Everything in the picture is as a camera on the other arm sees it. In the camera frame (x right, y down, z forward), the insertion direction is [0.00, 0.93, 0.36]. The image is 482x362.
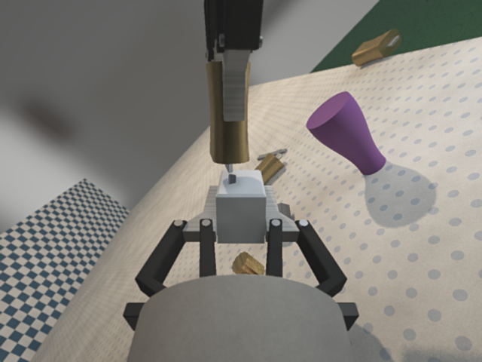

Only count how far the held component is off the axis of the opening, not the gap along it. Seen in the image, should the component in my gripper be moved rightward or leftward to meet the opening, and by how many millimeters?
Rightward, 1.8 mm
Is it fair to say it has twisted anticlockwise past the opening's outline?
Yes
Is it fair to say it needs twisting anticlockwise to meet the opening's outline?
No
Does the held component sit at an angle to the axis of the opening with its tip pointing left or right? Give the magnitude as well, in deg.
0°
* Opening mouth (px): [231, 178]
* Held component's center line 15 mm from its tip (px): [228, 145]
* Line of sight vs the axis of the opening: 70°
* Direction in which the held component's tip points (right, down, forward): [0.00, 0.93, 0.36]
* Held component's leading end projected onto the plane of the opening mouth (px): [229, 178]
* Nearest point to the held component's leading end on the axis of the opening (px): [231, 169]
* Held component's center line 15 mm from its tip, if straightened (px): [228, 145]
